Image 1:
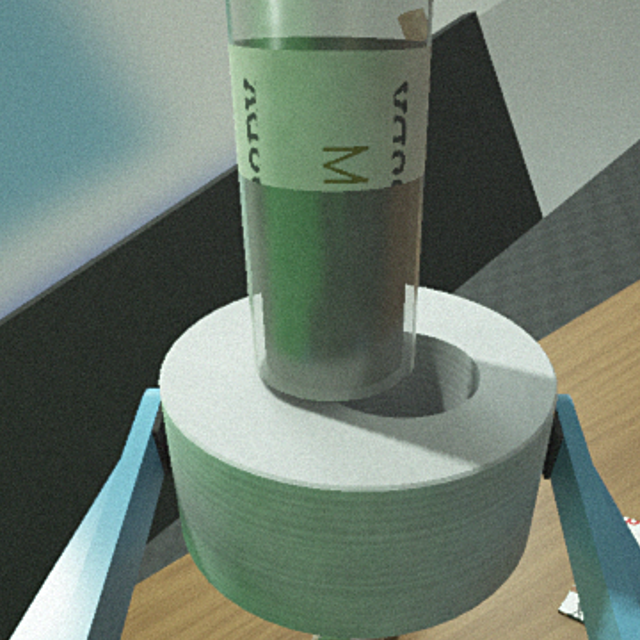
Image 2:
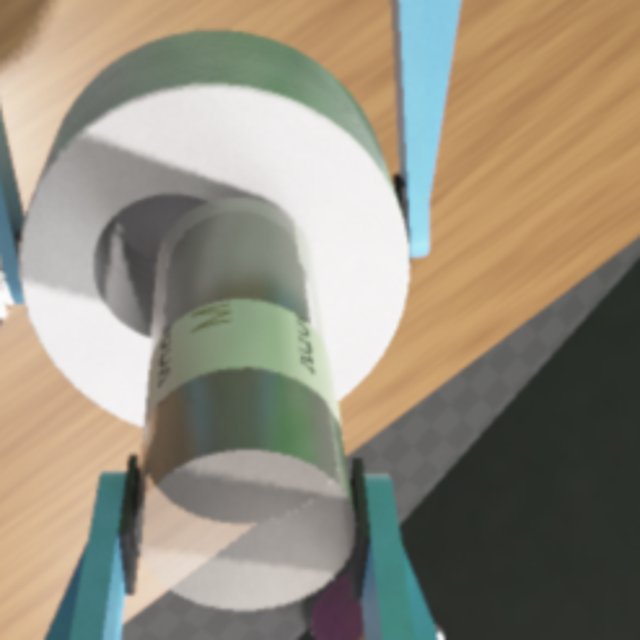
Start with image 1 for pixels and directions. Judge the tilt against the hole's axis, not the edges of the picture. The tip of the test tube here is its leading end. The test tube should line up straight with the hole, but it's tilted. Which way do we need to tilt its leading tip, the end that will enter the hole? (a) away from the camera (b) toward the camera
a
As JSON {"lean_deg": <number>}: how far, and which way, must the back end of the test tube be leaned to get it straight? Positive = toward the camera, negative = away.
{"lean_deg": 2.3}
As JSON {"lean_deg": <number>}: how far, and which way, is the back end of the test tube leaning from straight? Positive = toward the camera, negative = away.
{"lean_deg": -2.3}
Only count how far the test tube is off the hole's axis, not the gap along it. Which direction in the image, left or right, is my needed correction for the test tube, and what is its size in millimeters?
Right, 11.0 mm
